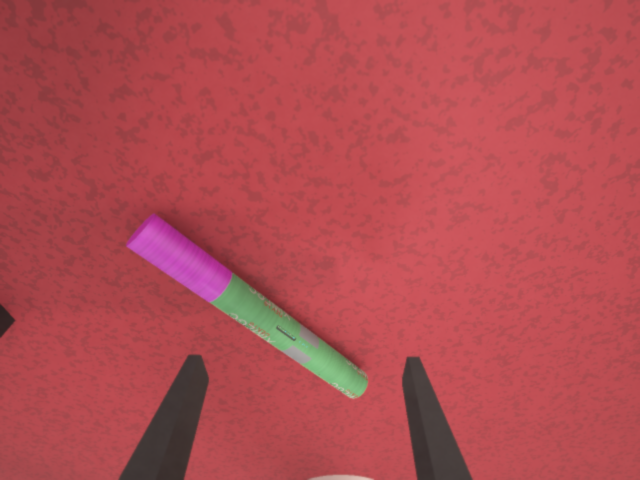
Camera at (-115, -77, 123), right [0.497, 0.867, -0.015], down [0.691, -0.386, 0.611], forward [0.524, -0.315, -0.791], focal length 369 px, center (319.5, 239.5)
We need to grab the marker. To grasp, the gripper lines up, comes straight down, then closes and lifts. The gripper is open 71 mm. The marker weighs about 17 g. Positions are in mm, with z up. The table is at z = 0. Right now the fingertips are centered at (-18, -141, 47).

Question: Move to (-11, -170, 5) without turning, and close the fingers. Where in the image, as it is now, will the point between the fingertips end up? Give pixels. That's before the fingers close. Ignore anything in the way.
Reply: (265, 313)

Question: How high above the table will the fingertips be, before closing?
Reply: 5 mm

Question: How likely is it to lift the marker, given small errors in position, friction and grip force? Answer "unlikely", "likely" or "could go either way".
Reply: likely

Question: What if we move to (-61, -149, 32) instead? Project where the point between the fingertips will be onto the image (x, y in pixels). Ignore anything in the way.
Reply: (220, 267)

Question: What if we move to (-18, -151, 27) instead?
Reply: (285, 329)
